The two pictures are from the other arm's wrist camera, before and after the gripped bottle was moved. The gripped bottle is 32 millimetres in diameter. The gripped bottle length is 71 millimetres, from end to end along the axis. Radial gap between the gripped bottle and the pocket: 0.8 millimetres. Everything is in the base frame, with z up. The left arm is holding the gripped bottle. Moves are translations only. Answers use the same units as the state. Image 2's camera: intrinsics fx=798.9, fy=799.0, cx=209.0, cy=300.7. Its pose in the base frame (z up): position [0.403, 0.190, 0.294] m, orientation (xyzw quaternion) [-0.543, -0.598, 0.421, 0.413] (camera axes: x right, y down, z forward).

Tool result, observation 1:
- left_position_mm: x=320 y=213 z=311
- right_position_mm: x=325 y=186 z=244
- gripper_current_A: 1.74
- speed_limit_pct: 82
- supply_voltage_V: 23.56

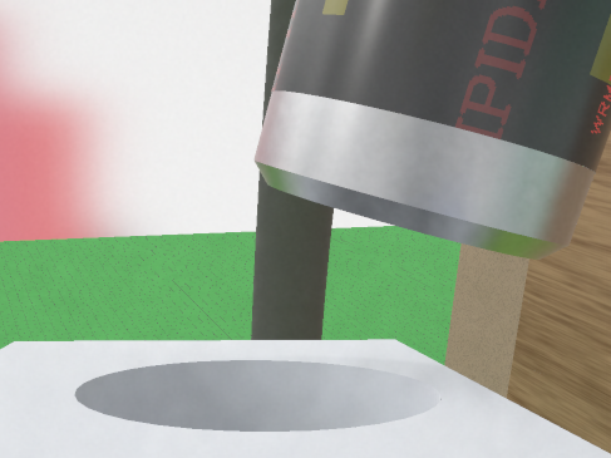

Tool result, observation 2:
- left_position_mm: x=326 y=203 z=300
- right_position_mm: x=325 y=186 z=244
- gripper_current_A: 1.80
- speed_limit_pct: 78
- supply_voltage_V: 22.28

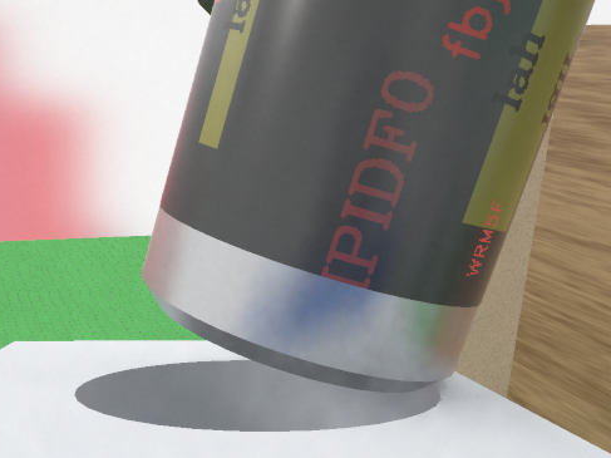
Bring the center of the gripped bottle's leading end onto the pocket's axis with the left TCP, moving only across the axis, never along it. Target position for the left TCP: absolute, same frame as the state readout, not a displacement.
x=332 y=199 z=301
